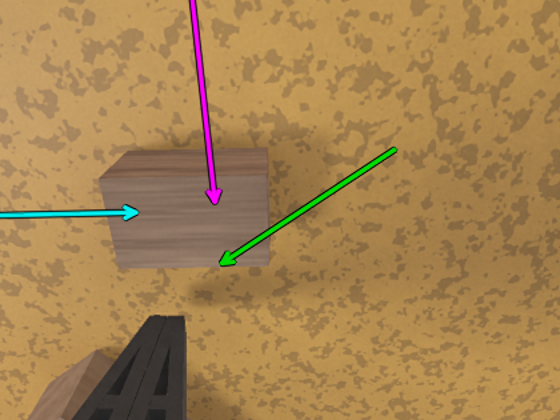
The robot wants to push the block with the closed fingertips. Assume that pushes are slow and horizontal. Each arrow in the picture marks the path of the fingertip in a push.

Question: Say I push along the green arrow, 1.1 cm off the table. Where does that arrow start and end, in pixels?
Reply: From (394, 149) to (222, 263)

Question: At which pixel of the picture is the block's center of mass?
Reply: (195, 206)

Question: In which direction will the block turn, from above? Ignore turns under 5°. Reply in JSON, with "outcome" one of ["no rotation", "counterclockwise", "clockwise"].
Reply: {"outcome": "clockwise"}
